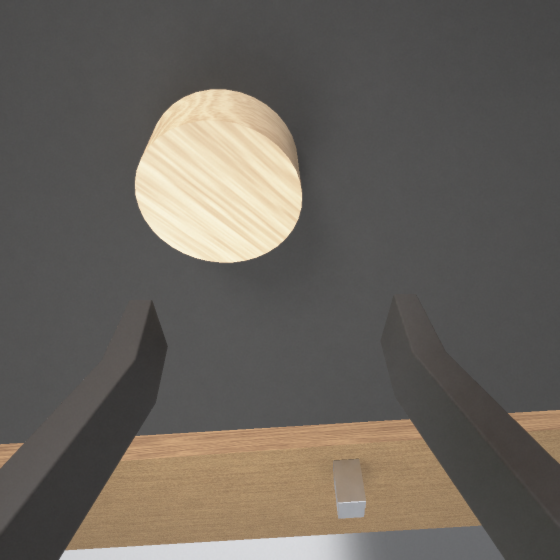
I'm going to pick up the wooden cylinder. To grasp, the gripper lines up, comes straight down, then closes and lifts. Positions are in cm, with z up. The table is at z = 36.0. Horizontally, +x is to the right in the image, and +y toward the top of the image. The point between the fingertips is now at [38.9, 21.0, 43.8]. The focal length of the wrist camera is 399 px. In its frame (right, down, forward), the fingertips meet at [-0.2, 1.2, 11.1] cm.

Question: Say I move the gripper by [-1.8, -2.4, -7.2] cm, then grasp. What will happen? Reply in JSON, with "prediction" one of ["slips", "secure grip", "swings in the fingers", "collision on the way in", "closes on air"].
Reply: {"prediction": "slips"}

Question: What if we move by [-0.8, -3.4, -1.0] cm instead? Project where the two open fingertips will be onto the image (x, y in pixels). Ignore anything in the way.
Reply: [163, 365] and [340, 361]

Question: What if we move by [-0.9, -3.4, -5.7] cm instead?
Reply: [180, 271] and [323, 268]

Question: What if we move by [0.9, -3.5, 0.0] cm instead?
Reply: [208, 388] and [392, 384]

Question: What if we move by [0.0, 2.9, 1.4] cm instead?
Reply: [117, 289] and [428, 282]

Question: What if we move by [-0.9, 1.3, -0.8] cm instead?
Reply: [122, 272] and [355, 267]
